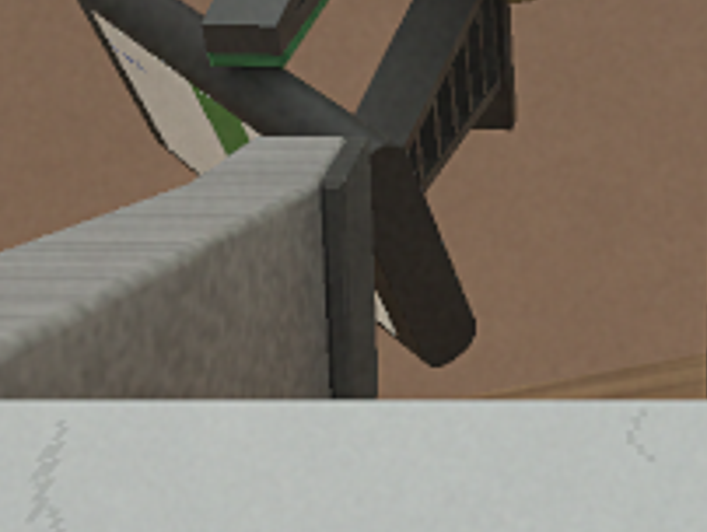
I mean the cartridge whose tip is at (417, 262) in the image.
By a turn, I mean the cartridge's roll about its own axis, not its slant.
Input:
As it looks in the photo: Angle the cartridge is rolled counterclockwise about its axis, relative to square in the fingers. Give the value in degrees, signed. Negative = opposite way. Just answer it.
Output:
15

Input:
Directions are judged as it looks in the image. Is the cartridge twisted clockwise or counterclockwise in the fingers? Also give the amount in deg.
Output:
15° counterclockwise

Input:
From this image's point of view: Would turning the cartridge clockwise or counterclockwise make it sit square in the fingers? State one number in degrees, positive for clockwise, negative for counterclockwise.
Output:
15
